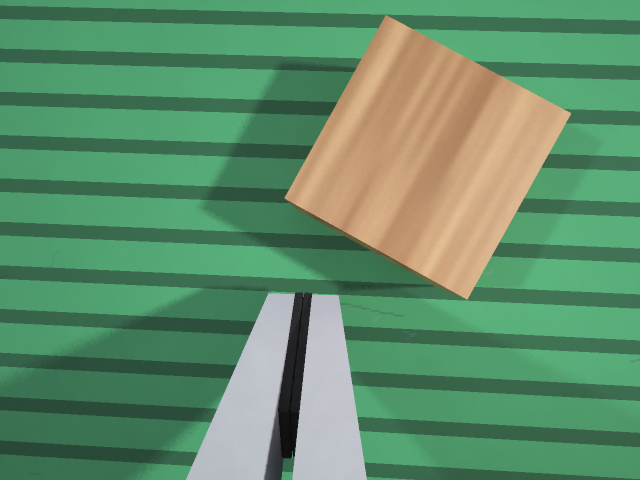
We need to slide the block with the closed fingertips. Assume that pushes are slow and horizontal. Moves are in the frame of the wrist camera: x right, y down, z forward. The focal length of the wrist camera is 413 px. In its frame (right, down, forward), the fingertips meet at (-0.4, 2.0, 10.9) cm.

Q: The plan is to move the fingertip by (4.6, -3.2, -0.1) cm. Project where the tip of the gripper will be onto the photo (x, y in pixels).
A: (480, 191)

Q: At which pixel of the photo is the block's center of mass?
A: (413, 168)

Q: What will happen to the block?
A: It slides, and turns counterclockwise by about 40° (seen from above).

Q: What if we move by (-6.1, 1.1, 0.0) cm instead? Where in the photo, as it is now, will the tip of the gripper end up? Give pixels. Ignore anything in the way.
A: (74, 356)

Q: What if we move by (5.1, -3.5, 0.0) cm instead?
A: (499, 181)

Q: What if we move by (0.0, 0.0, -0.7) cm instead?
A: (303, 319)

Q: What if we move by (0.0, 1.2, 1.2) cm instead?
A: (306, 348)
